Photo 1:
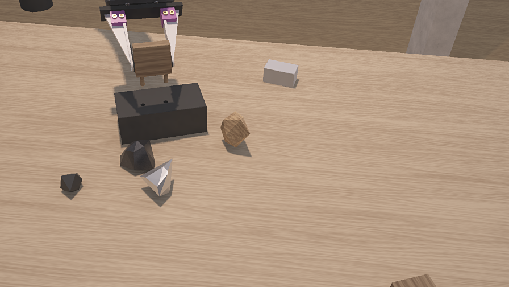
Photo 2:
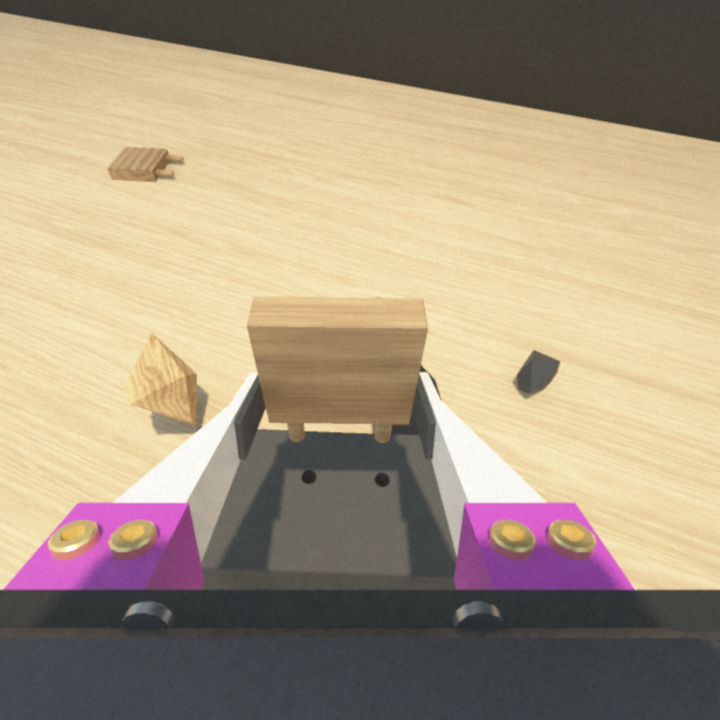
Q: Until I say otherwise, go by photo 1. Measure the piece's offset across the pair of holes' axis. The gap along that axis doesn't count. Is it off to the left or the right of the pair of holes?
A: right

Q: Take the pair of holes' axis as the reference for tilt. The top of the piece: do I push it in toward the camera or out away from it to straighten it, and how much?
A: Out away from the camera, 2 degrees

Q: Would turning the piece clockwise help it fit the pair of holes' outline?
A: Yes.

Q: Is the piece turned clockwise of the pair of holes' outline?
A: No.

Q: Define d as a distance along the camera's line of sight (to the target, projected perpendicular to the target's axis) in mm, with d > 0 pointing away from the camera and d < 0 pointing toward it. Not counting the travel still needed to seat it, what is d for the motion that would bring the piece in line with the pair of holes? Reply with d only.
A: 1.0

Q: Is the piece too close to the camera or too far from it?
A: Too close
